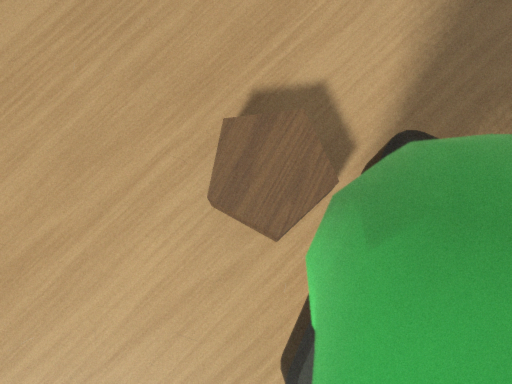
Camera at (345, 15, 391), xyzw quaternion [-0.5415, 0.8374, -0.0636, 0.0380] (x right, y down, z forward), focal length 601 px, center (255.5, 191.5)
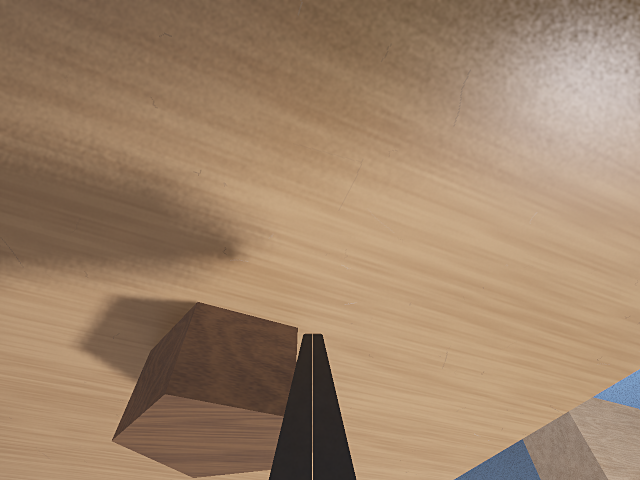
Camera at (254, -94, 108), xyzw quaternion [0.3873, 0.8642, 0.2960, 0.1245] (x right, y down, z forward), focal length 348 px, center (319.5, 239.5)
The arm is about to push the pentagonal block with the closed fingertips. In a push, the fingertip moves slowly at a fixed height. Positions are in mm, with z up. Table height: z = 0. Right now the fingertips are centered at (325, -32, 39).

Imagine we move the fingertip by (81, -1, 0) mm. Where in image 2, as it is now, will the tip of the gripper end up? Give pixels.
(185, 429)

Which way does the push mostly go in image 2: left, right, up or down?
left

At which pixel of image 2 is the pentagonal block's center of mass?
(223, 394)

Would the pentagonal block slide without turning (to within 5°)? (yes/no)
no

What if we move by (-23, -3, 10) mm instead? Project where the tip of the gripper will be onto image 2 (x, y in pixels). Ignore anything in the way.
(361, 327)

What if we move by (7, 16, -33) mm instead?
(330, 298)

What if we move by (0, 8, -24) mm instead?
(328, 296)
